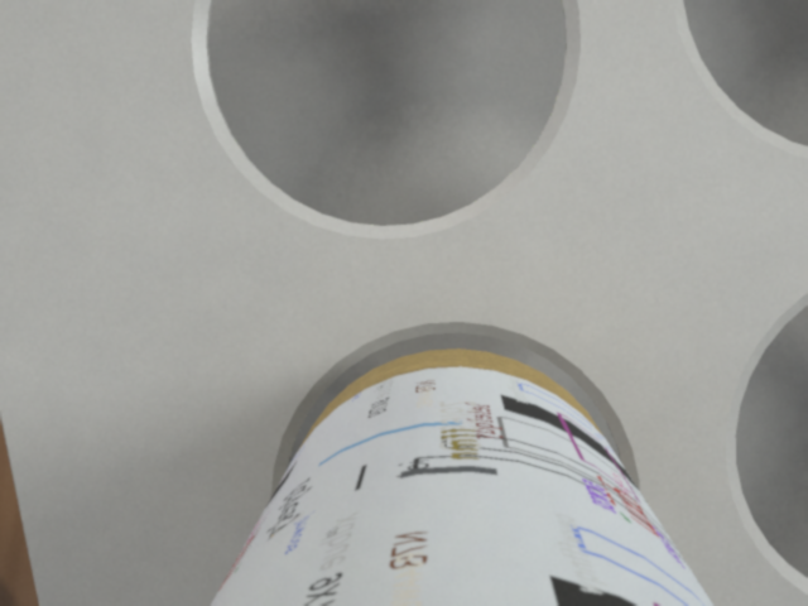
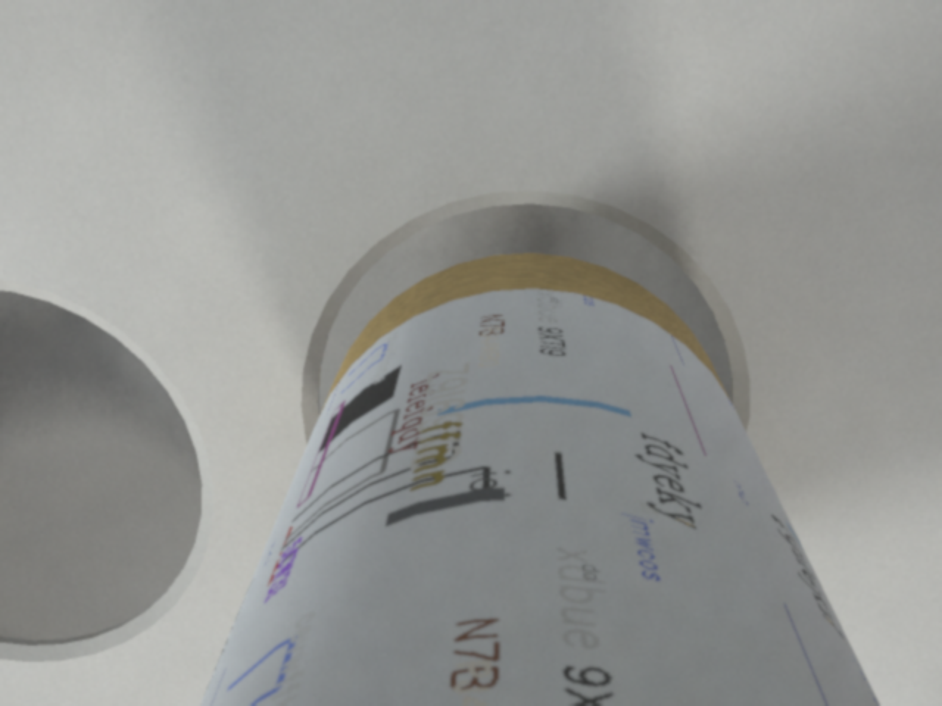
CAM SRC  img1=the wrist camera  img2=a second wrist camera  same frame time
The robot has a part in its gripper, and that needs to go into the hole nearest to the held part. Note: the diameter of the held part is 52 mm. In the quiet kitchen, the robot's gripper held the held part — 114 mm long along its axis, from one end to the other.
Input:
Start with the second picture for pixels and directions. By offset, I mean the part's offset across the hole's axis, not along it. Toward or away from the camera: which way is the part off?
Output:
Away from the camera
